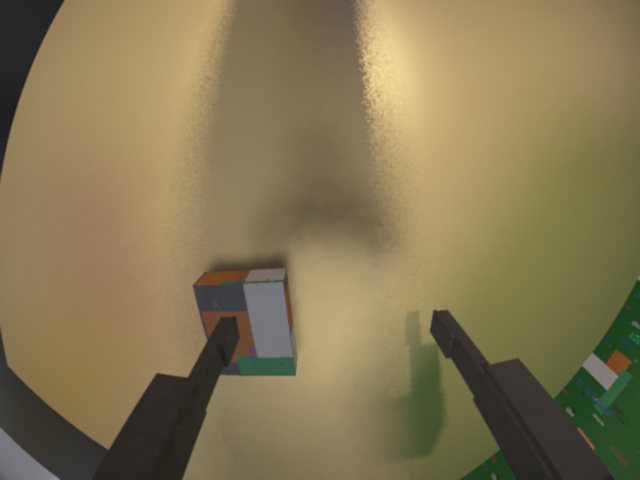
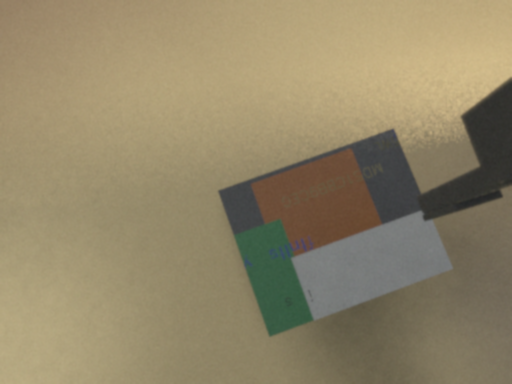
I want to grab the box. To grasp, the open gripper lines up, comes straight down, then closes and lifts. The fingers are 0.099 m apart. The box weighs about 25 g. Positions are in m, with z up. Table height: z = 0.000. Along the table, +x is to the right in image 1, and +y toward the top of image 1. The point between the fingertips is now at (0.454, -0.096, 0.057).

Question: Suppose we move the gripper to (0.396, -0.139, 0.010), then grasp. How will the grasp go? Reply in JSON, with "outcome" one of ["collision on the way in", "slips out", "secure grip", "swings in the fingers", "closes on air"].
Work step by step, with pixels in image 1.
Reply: Open fingertips: (187, 337) and (318, 341)
Their height above the table: 0.010 m
Way in: clear.
The fingers overlap it by 0.013 m from their tips.
Width at the pads: 0.058 m
Once gripped, the pads press on it head-on.
Weight: about 25 g
Center of mass: (249, 325), 0.014 m horizontally from the middle of where it's gripped
The pads can hold that.
Answer: {"outcome": "secure grip"}

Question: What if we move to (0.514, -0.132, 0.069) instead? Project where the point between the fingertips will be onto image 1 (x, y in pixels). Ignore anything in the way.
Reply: (442, 385)

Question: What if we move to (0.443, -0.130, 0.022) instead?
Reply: (315, 341)
